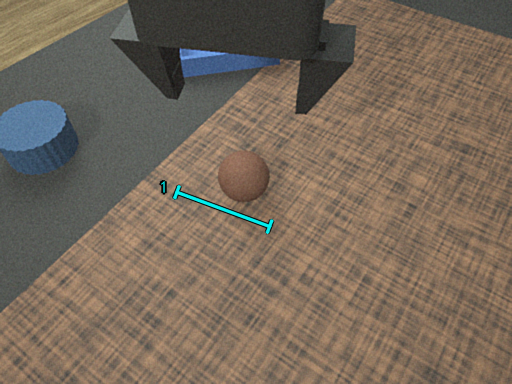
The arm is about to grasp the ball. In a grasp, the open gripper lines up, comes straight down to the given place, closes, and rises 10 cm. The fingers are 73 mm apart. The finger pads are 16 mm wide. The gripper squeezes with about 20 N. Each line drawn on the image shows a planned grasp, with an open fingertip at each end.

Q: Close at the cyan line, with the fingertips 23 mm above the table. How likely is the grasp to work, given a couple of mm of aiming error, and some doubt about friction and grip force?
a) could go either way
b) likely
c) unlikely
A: c
